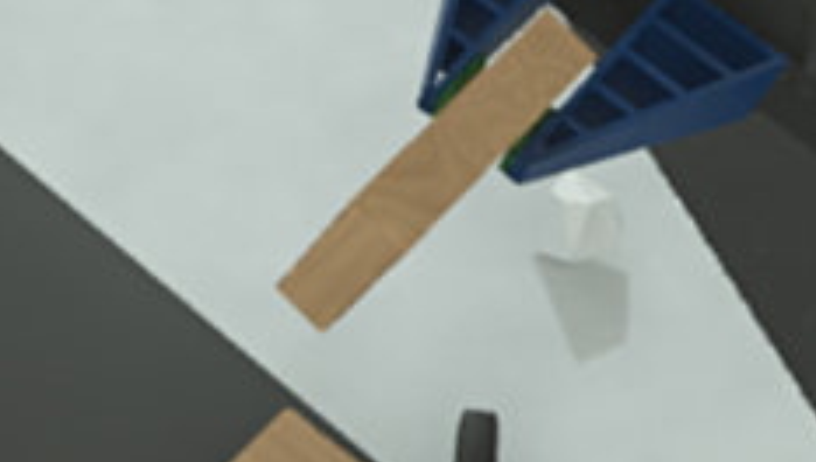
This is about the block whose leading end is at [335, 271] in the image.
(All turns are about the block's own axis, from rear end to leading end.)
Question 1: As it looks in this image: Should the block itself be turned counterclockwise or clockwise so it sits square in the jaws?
counterclockwise
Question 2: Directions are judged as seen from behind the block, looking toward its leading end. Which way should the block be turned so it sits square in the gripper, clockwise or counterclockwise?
clockwise
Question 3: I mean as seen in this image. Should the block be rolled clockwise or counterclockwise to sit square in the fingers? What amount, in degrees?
counterclockwise, 9.9°
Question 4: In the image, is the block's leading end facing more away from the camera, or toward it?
toward
